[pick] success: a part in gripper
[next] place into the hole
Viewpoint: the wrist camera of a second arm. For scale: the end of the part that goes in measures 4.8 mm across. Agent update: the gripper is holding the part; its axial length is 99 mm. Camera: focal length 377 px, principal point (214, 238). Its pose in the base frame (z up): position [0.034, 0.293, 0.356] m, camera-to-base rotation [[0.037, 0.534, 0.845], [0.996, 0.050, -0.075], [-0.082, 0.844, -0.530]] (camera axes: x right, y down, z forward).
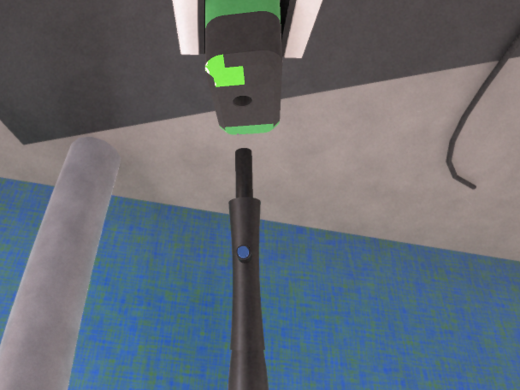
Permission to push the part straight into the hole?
Yes. It's lined up and straight, so slide it straight in.
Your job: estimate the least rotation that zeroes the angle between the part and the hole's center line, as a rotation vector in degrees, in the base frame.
[0, 0, 0]
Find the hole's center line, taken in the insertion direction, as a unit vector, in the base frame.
[-0.33, -0.07, -0.94]
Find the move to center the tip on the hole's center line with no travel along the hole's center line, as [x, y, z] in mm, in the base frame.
[0.0, 0.0, 0.0]
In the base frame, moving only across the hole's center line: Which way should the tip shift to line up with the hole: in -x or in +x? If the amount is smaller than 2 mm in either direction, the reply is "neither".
neither
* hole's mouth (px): (242, 101)
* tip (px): (243, 151)
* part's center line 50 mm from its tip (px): (247, 332)
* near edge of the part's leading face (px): (243, 147)
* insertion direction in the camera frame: [0.00, -0.97, 0.23]
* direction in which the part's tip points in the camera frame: [0.00, -0.97, 0.23]
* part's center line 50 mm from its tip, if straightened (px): (247, 332)
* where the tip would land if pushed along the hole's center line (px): (242, 101)
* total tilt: 0 degrees
